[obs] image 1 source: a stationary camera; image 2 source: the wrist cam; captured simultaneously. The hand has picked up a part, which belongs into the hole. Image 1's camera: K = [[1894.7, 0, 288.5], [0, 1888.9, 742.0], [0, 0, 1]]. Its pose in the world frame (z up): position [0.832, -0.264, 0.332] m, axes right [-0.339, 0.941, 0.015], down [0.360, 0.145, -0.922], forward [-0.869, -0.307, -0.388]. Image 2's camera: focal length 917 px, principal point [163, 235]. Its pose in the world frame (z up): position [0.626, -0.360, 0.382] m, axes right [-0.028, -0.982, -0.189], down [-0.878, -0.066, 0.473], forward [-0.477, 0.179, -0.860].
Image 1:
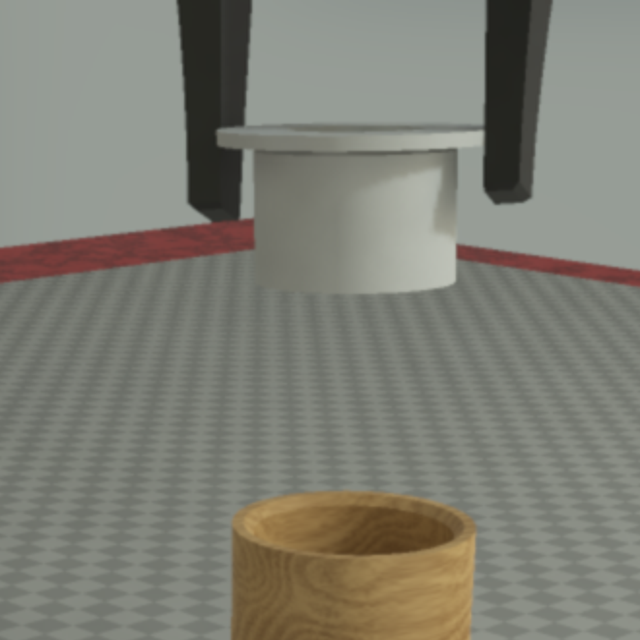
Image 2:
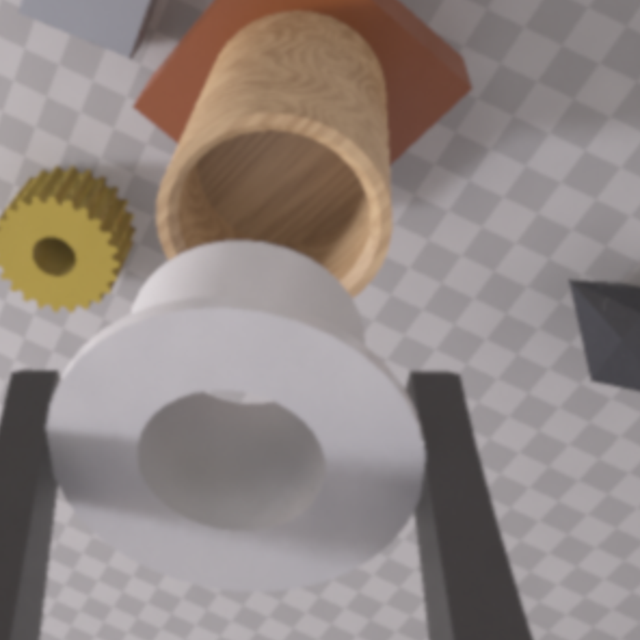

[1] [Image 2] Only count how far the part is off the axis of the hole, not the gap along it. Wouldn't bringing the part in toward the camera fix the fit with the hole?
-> No
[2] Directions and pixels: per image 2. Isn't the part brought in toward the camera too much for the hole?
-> Yes
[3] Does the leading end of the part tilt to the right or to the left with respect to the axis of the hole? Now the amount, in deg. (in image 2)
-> Left, 2.4°
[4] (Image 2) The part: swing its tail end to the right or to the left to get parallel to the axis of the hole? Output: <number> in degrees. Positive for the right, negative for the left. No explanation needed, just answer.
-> -2.4
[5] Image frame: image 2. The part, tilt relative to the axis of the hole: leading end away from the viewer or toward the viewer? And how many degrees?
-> Toward, 1.3°
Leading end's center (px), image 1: [355, 280]
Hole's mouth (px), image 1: [353, 522]
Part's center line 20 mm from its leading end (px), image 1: [355, 140]
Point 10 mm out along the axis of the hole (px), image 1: [355, 461]
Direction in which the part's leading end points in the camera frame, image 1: [0.01, 0.94, 0.35]
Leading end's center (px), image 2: [245, 342]
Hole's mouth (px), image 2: [271, 224]
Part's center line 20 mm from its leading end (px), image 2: [231, 453]
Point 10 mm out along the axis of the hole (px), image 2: [265, 253]
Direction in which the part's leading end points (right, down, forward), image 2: [0.15, -0.50, 0.85]
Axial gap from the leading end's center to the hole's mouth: 38.1 mm
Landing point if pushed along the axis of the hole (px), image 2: [271, 207]
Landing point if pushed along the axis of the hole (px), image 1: [348, 527]
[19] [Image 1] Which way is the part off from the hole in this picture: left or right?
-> left
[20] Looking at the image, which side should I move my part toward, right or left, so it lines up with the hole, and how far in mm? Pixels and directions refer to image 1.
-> Right, 0.8 mm
